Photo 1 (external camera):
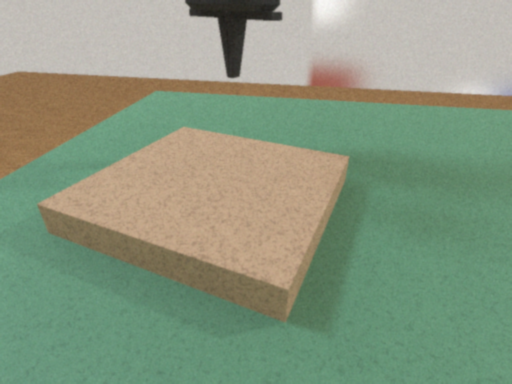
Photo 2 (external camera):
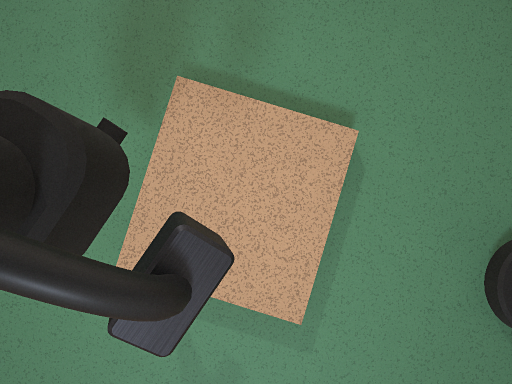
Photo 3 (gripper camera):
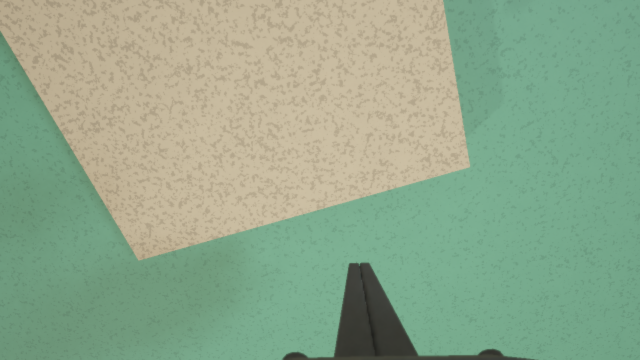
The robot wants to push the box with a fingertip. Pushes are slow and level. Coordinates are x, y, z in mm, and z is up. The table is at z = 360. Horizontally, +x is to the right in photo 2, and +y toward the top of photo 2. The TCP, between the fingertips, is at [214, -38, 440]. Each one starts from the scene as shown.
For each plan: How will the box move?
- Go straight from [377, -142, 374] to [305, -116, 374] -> It slides, and turns clockwise by about 20° (seen from above).
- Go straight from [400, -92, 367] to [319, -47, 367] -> It slides along with almost no turn.
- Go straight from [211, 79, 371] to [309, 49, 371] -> It slides, and turns clockwise by about 25° (seen from above).
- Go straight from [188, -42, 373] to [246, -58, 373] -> It slides, and turns counterclockwise by about 10° (seen from above).
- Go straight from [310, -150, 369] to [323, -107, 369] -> It slides, and turns counterclockwise by about 5° (seen from above).
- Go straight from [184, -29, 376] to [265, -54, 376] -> It slides, and turns counterclockwise by about 10° (seen from above).
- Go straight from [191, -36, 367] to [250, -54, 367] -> It slides, and turns counterclockwise by about 10° (seen from above).
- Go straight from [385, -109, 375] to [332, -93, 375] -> It slides, and turns clockwise by about 10° (seen from above).
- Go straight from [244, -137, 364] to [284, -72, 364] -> It slides along with almost no turn.
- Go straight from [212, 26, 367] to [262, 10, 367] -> It slides, and turns clockwise by about 10° (seen from above).
